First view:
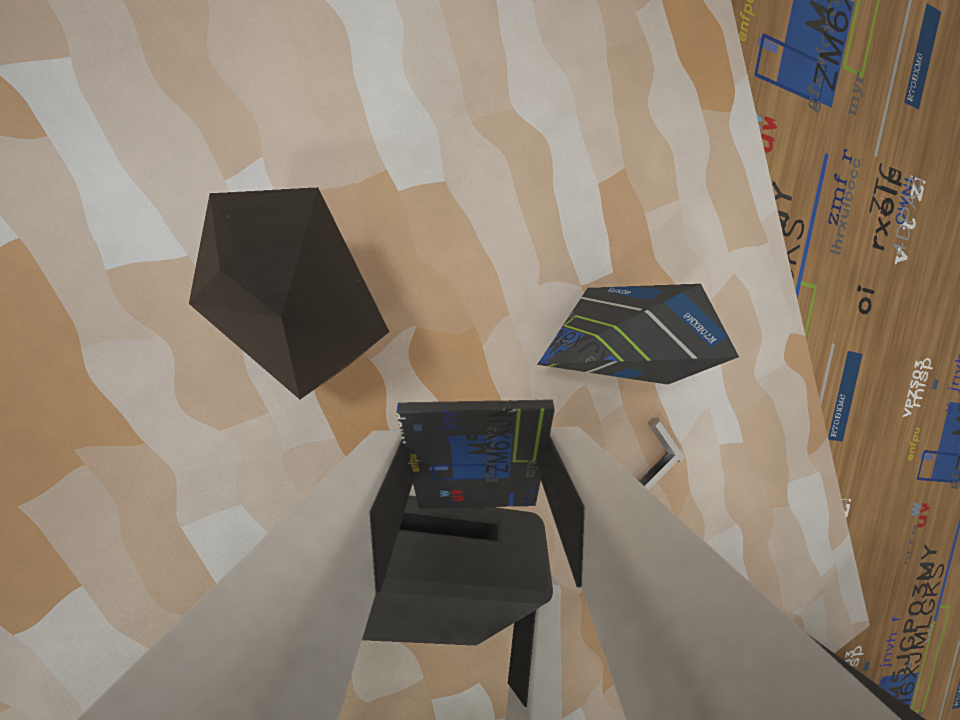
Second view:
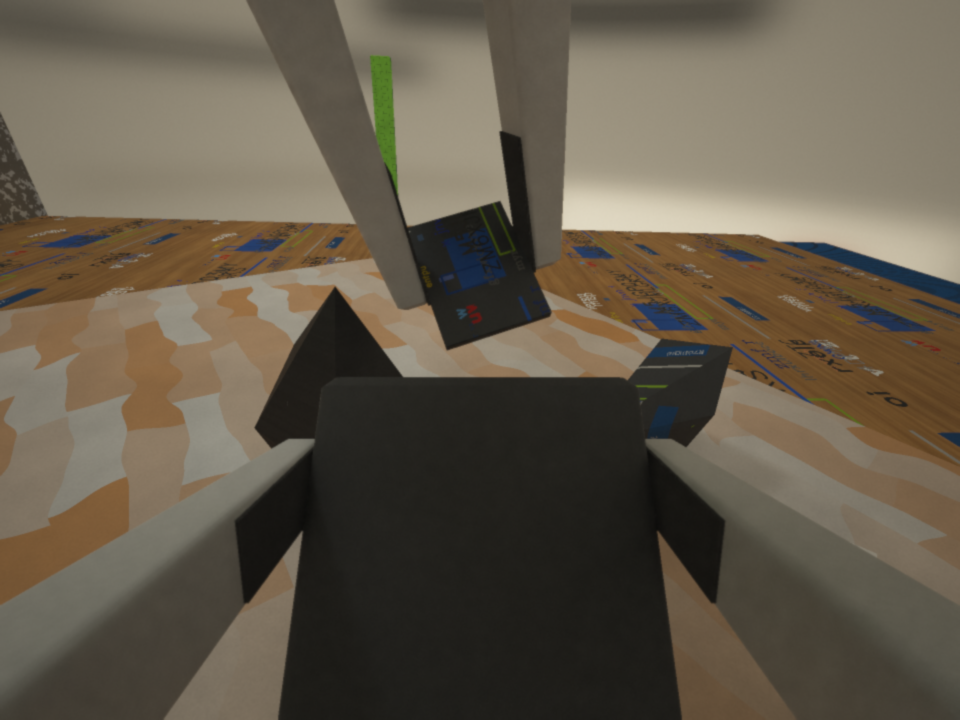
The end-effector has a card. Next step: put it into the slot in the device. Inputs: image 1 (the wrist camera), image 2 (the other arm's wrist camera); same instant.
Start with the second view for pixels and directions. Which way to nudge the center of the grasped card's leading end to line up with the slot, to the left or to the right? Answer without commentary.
left
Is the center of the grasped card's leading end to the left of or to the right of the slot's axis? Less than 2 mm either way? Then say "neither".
right
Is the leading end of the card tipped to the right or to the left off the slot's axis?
right
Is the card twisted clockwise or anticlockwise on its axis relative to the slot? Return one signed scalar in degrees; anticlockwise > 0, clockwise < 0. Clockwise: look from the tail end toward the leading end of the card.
0
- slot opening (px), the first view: (446, 525)
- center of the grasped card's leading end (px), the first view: (477, 503)
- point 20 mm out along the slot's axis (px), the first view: (474, 484)
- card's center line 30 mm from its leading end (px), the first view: (475, 413)
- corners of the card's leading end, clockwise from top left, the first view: (419, 499), (534, 496), (535, 506), (419, 509)
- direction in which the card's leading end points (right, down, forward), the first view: [0.00, 0.71, 0.70]
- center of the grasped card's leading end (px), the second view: (499, 331)
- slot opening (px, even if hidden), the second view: (486, 394)
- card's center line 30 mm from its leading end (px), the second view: (455, 223)
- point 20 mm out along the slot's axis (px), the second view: (486, 306)
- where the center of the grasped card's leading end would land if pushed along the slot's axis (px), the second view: (500, 393)
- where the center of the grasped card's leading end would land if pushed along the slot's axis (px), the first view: (458, 528)
